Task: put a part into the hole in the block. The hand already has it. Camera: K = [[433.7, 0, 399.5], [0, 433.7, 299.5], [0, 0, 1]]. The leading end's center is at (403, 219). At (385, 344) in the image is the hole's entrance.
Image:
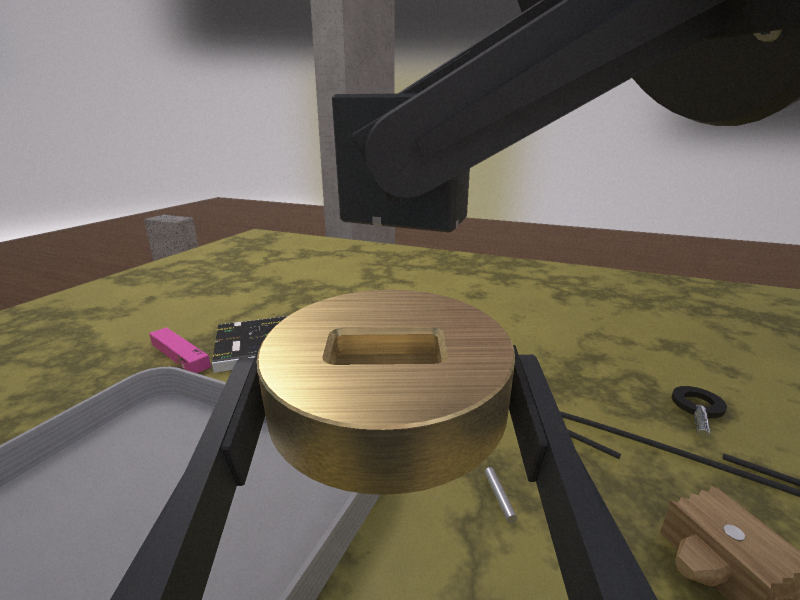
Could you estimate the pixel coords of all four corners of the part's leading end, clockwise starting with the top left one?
(341, 221), (365, 208), (465, 217), (451, 232)
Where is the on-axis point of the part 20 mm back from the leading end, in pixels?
(403, 108)
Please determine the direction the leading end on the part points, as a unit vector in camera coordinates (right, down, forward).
[0.01, 0.90, 0.43]
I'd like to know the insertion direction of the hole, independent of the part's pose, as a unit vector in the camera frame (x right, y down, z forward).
[0.01, 0.90, 0.43]
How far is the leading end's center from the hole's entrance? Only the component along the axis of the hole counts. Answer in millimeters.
28.2 mm
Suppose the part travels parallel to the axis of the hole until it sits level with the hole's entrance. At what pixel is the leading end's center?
(404, 342)
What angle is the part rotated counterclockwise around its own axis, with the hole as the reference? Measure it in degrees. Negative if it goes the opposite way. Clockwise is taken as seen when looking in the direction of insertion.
-21
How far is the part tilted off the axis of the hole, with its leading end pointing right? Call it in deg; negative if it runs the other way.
0
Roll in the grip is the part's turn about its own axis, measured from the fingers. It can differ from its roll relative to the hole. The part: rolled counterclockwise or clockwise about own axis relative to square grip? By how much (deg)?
Clockwise, 28°
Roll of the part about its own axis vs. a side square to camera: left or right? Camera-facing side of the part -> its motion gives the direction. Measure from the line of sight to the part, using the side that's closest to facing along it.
Left
